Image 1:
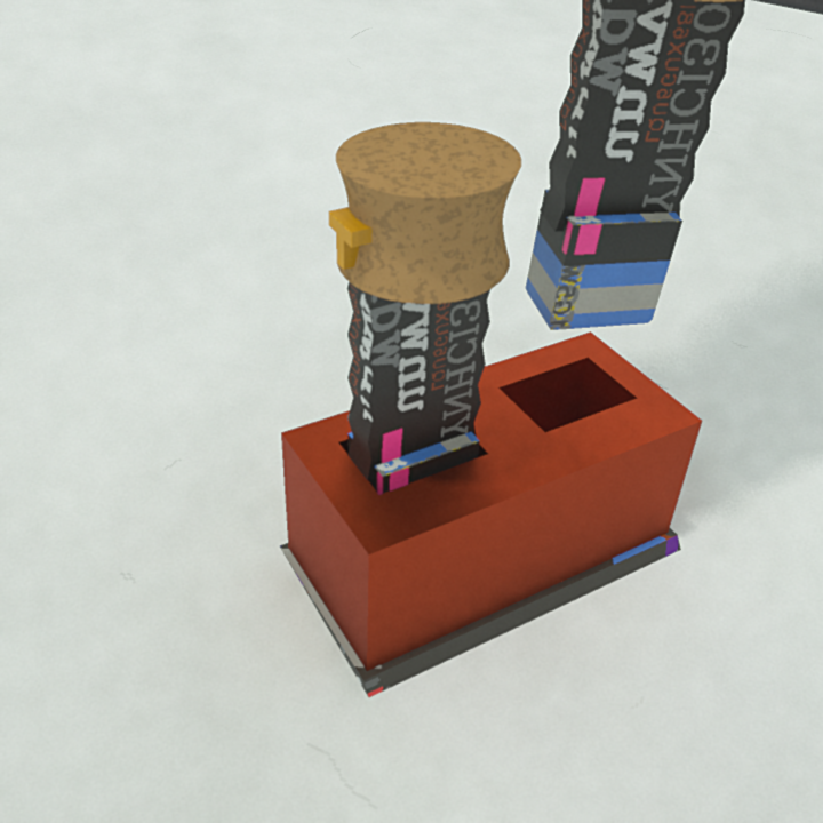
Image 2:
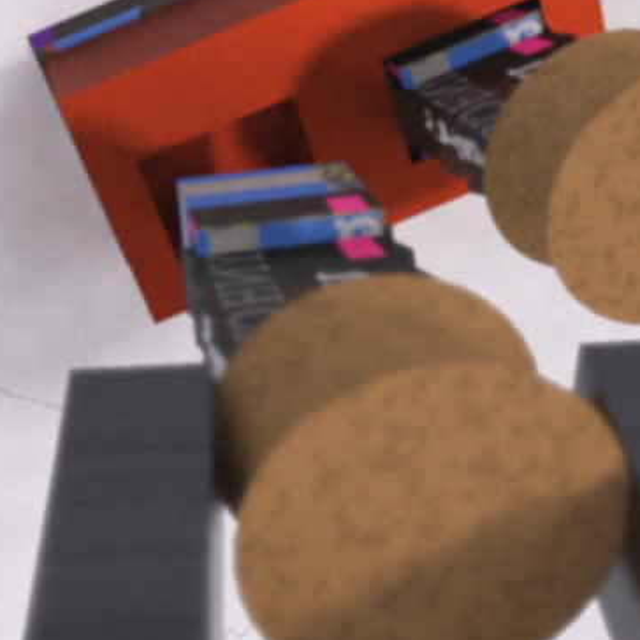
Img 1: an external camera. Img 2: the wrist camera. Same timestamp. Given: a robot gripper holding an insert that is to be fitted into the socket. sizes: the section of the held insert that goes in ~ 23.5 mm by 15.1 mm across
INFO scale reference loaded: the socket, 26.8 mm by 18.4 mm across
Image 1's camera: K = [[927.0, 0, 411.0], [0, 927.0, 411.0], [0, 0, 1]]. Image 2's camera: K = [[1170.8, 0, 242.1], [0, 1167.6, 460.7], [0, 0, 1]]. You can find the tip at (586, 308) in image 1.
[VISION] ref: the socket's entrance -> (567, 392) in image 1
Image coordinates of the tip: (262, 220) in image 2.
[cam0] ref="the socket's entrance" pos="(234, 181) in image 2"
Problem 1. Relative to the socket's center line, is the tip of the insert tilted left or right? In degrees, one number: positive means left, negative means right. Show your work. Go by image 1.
Tip at (586, 308)
50 mm back along its center line: (644, 77)
If it were straight, that would be at (630, 75)
The difference has a component of 14.5 px right
At about 5.58 px/mm, that's 14.5 / 5.58 = 2.6 mm
Its tail end leans asin(2.6 / 50) = 3° that way, so its tip points left
So: 3
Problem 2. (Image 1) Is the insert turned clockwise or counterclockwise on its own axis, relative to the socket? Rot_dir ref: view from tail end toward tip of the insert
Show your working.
Across its tip, its midline runs from (538, 311) to (633, 305)
Matched to the socket, that would run from (545, 319) to (626, 297)
So it's rolled about 16° clockwise
So: Clockwise
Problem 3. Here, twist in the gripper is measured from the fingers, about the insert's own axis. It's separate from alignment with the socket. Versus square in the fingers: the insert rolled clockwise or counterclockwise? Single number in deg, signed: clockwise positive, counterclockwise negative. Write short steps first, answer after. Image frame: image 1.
Across its tip, its midline runs from (538, 311) to (633, 305)
Square in the fingers, that would run from (538, 310) to (634, 305)
So it's rolled about 1° counterclockwise
So: -1
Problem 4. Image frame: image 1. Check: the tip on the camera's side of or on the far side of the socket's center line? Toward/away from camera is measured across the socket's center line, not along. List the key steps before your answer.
Image 1: tip at (586, 308), socket at (567, 392)
Image 2: tip at (262, 220), socket at (234, 181)
Let g be the gap along the axis, d the offset away from image 1's camera, and s the offset to the right in image 1
s ≈ 0.7 mm
In image 1 it looks 18.7 mm out along the axis: 0.8 g + 0.6 d = 18.7
In image 2 it looks 0.3 mm across the axis (right is positive): -0.84 d - 0.55 s = 0.3
Solving: g = 24.0 mm, d = -0.8 mm
So: Camera's side
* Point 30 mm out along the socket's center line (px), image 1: (588, 281)
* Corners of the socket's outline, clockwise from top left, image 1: (498, 387), (588, 357), (637, 398), (545, 432)
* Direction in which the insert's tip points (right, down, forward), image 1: [-0.09, 0.77, 0.63]
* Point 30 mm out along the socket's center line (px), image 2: (273, 240)
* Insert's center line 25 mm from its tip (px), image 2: (293, 278)
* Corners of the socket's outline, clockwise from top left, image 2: (136, 161), (293, 95), (328, 200), (178, 263)
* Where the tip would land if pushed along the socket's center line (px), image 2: (232, 175)
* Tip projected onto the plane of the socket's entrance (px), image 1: (570, 395)
